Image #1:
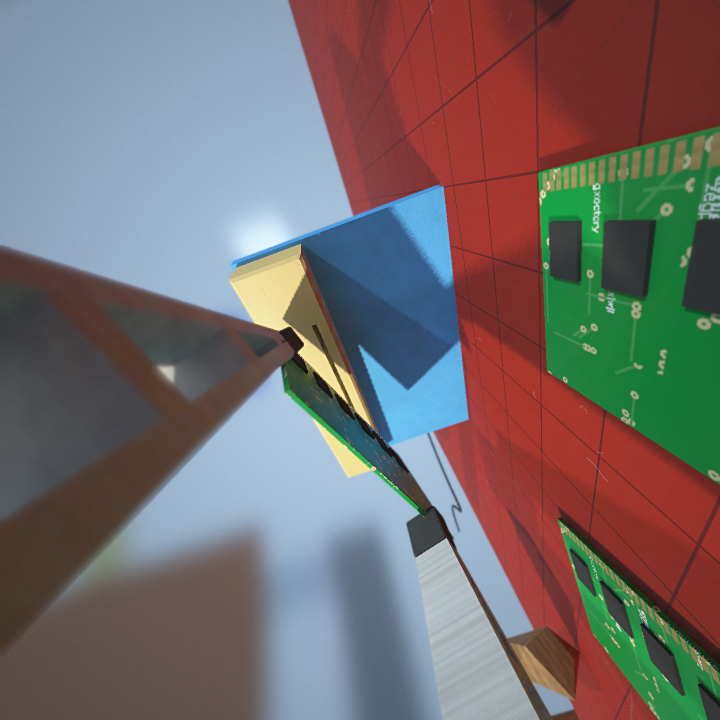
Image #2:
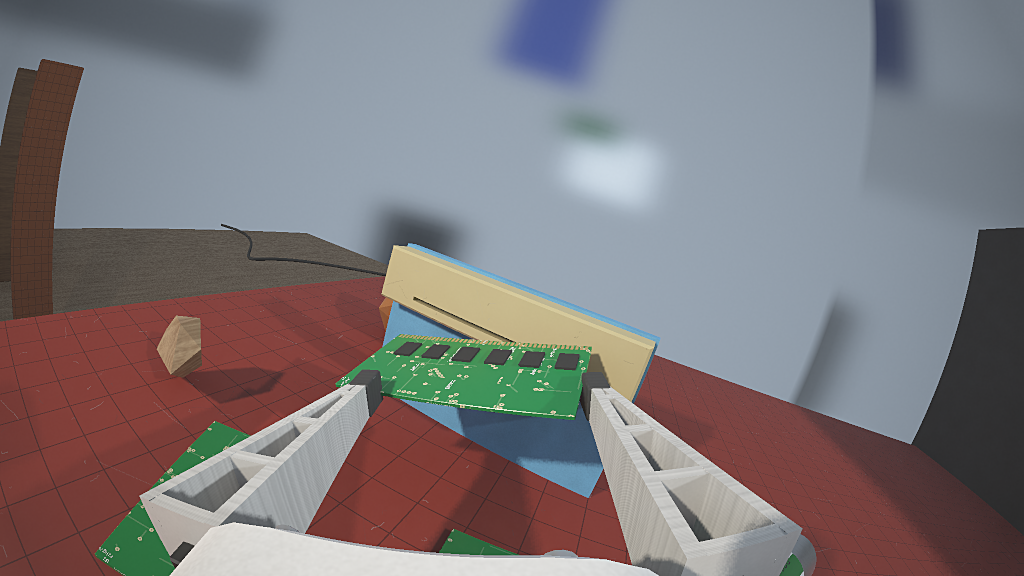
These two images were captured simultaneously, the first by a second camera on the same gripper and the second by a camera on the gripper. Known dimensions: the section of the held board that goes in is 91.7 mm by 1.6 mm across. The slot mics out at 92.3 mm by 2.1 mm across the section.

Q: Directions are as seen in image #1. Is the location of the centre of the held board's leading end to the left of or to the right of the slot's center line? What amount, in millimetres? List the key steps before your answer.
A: Leading end at [346, 404], slot at [347, 397]
Gap along the axis ≈ 12.1 mm
Pushed straight in, it lands at [343, 387]
Its miss has a component of 2.0 px to the left
Scale that way ≈ 1.95 px/mm
Offset = 2.0 / 1.95 = 1.0 mm
Answer: Left, 1.0 mm
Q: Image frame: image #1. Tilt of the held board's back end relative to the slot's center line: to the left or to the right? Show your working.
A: Leading end at [346, 404]
50 mm back along its center line: [386, 478]
If it were straight, that would be at [365, 507]
The difference has a component of 25.2 px to the right
At about 3.05 px/mm, that's 25.2 / 3.05 = 8.3 mm
Its back end leans asin(8.3 / 50) = 10° that way, so its leading end points to the left
Answer: Right
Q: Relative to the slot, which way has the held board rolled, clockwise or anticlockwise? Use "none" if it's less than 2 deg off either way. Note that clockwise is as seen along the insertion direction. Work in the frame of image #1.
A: Anticlockwise
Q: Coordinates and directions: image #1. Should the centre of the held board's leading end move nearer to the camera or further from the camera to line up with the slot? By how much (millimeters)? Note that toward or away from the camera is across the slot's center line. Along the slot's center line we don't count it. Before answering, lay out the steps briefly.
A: Image #1: leading end at [346, 404], slot at [347, 397]
Image #2: leading end at [488, 342], slot at [486, 331]
Let g be the gap along the axis, d the offset away from image #1's camera, and s the offset to the right in image #1
s ≈ -1.0 mm
In image #1 it looks 2.9 mm out along the axis: 0.68 g + 0.73 d = 2.9
In image #2 it looks 4.6 mm across the axis (down is positive): -0.74 d + 0.68 s = 4.6
Solving: g = 11.9 mm, d = -7.1 mm
Answer: Further, 7.1 mm
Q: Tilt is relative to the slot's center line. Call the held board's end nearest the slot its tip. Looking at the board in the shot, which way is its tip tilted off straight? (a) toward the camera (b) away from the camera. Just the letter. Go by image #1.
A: b
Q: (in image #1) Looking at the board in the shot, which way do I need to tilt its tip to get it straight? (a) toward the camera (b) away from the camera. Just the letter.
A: a
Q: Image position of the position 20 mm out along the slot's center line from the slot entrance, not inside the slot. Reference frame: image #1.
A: [353, 426]
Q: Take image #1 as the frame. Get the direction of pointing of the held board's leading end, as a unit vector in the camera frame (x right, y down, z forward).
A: [-0.30, -0.34, 0.89]
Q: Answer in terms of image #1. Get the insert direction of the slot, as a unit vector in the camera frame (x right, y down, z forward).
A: [-0.16, -0.57, 0.81]
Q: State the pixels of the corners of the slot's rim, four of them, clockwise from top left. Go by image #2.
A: [416, 297], [572, 366], [570, 370], [415, 301]
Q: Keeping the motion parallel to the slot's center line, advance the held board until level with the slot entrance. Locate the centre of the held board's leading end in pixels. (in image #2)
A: [499, 338]
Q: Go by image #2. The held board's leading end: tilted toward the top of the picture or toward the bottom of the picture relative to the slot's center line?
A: Up
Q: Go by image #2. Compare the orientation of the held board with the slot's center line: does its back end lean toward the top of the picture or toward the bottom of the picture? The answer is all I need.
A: Down
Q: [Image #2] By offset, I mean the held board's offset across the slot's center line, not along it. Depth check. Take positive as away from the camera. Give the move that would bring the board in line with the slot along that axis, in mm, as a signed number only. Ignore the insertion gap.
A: +5.5
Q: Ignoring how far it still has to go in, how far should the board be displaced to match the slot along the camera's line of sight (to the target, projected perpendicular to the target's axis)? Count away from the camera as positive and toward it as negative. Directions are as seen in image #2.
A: +5.5 mm
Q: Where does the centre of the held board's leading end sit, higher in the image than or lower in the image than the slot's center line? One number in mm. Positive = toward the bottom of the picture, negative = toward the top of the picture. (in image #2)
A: 4.8
